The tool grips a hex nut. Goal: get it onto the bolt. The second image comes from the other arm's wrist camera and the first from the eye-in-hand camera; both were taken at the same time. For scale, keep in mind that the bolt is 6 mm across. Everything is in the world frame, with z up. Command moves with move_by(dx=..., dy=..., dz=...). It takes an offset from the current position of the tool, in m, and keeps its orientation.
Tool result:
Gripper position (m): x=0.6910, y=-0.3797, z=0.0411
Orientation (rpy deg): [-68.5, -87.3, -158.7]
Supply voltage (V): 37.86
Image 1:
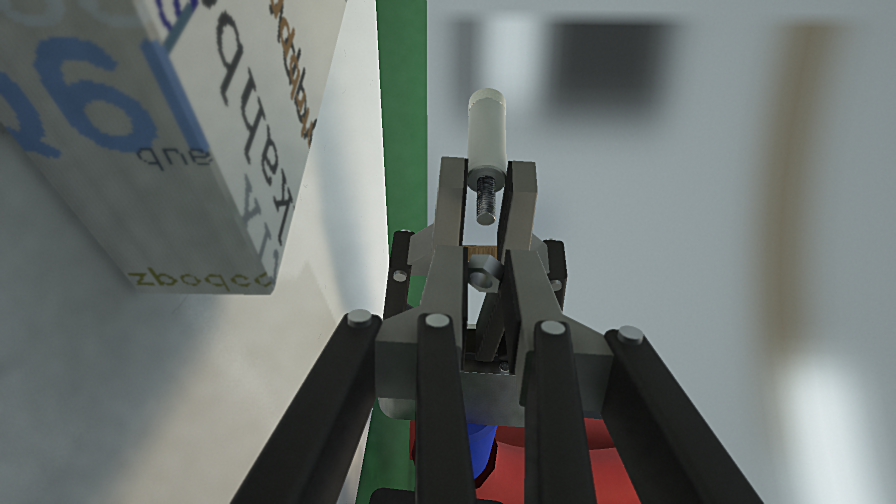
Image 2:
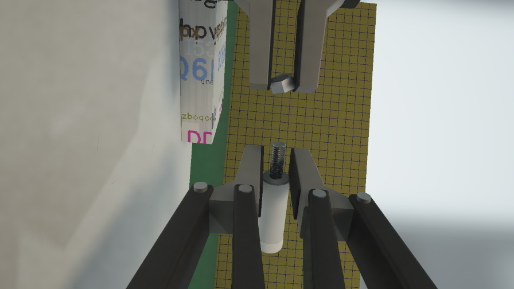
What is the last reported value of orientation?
[-68.5, -87.3, -158.7]
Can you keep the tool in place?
move_by(dx=0.0000, dy=0.0000, dz=0.0000)
